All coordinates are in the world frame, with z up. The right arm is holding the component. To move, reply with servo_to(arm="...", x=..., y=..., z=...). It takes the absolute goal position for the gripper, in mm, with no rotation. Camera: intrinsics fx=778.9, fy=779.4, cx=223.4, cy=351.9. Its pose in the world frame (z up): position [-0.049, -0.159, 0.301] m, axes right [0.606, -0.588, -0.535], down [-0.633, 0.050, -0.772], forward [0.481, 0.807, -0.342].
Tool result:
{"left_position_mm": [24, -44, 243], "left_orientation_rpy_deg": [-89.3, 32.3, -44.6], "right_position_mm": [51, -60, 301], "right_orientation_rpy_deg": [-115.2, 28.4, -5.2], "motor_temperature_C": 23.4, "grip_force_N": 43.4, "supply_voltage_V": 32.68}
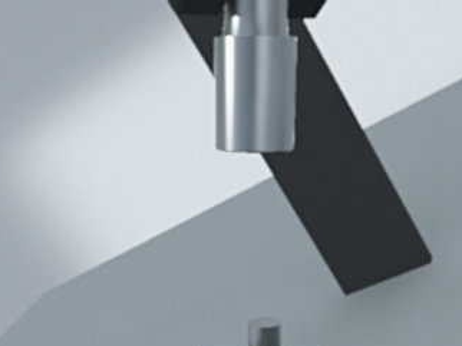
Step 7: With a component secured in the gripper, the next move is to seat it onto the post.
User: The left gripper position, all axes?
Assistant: [24, -44, 243]
